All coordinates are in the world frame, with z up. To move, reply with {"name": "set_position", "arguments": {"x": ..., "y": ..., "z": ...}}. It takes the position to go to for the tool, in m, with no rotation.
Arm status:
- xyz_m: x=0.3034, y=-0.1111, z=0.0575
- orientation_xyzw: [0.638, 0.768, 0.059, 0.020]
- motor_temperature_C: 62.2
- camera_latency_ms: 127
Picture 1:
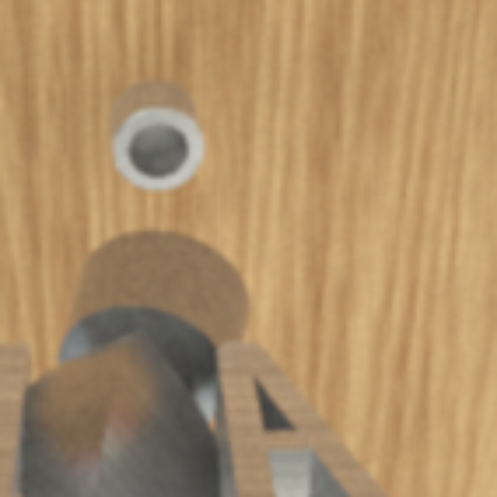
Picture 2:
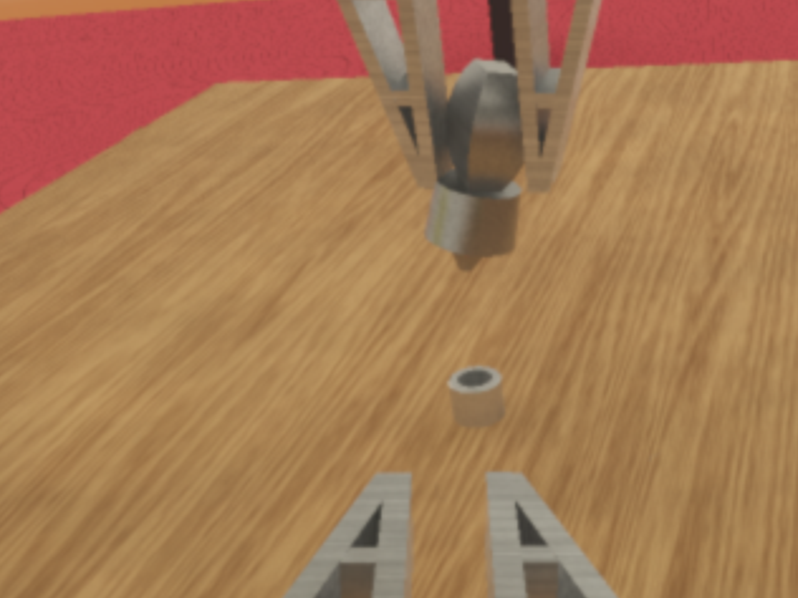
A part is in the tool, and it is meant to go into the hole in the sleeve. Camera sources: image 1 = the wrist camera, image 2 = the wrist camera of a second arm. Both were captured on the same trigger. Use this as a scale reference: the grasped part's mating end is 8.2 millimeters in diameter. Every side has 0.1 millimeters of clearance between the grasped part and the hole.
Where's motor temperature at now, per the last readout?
62.2 C

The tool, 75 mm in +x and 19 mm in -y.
{"name": "set_position", "arguments": {"x": 0.3784, "y": -0.1301, "z": 0.0575}}

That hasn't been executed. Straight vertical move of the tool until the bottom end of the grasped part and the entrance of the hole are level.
{"name": "set_position", "arguments": {"x": 0.3034, "y": -0.1111, "z": 0.0301}}
